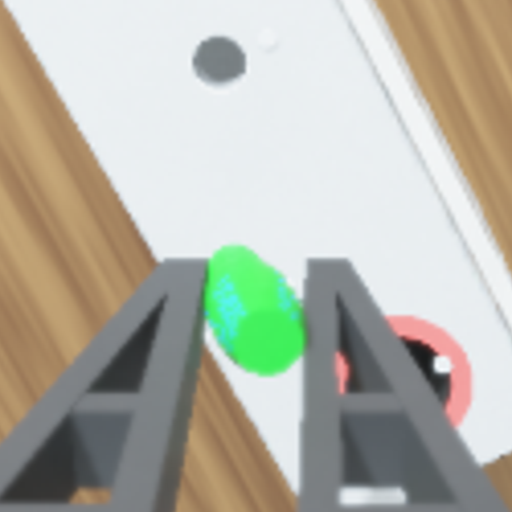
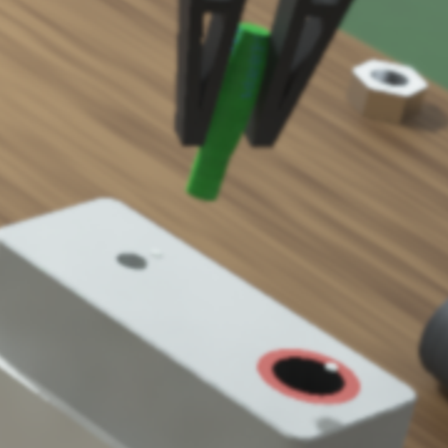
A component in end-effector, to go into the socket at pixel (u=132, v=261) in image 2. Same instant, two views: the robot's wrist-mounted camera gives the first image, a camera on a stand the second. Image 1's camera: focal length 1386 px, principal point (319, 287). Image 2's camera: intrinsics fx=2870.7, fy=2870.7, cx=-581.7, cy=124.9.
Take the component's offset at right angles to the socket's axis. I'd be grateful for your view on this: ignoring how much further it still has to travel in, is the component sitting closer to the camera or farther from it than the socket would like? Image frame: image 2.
closer
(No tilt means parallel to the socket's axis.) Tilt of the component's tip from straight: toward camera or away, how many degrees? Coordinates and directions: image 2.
Toward, 9.5°
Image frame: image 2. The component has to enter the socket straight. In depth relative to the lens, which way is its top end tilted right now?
Away from the lens
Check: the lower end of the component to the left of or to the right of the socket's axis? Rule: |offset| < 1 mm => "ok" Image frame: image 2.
right
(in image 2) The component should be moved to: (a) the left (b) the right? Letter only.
a
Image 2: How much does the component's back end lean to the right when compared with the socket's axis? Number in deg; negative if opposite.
4.6
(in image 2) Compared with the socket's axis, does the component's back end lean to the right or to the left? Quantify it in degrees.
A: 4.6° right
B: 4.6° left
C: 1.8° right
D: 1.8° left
A
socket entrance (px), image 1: (219, 63)
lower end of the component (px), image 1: (234, 272)
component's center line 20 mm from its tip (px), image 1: (253, 311)
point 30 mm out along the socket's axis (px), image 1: (197, 110)
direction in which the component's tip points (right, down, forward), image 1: [-0.14, -0.18, 0.97]
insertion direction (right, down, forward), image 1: [0.00, -0.30, 0.96]
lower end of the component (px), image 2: (201, 195)
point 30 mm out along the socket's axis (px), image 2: (163, 121)
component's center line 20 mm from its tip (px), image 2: (234, 93)
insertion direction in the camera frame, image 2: [-0.07, 0.88, 0.47]
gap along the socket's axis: 24.2 mm
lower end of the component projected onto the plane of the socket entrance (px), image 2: (174, 309)
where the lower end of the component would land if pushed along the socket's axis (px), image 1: (247, 212)
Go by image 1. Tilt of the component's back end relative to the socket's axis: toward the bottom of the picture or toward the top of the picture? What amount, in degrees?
6.8° up
